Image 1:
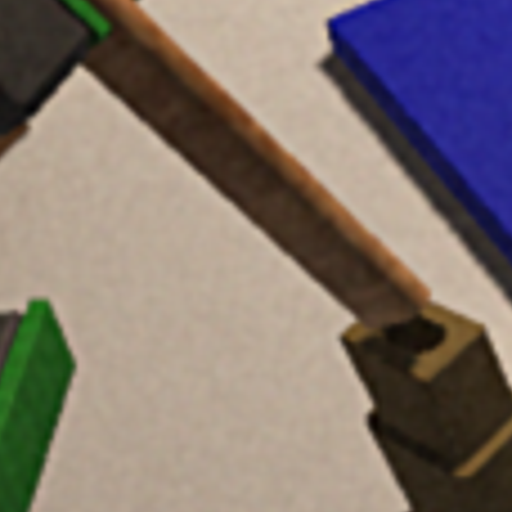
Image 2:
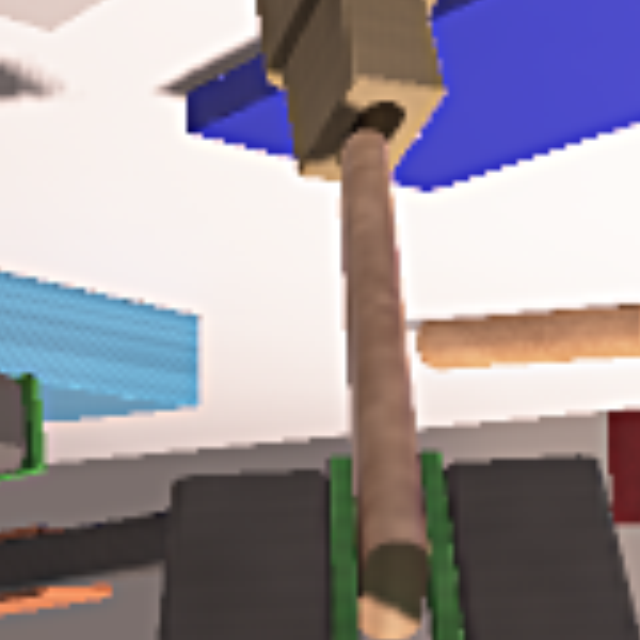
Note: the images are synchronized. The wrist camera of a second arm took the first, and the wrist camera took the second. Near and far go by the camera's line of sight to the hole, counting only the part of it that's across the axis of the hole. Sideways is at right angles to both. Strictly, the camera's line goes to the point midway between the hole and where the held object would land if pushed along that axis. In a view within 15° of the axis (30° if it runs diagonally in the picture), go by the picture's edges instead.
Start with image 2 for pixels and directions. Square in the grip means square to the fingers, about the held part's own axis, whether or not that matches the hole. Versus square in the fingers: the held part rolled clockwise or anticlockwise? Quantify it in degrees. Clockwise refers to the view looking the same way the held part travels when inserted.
clockwise, 6°
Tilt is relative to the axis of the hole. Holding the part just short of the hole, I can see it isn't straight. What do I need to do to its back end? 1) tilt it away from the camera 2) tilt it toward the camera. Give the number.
1
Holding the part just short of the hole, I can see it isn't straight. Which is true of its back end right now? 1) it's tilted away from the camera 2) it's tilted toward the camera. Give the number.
2
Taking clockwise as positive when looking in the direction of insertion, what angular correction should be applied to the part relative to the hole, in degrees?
17°
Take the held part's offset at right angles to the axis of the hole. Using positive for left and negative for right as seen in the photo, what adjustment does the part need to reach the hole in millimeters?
-1.4 mm
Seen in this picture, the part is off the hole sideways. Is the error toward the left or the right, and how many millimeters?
Toward the left, 1.4 mm
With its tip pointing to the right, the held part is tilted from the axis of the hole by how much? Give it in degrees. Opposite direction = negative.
+3
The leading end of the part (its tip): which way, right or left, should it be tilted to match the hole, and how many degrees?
Left, 3°
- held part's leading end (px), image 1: [397, 309]
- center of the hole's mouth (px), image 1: [409, 329]
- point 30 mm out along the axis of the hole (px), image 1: [318, 137]
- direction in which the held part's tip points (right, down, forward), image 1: [0.61, 0.67, 0.43]
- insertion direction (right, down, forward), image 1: [0.28, 0.78, 0.56]
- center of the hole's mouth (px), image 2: [369, 136]
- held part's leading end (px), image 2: [363, 177]
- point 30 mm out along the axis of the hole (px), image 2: [411, 371]
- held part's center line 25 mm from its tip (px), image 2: [374, 319]
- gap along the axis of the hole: 4.8 mm
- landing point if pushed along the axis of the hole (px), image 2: [357, 142]
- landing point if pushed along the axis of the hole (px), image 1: [411, 337]
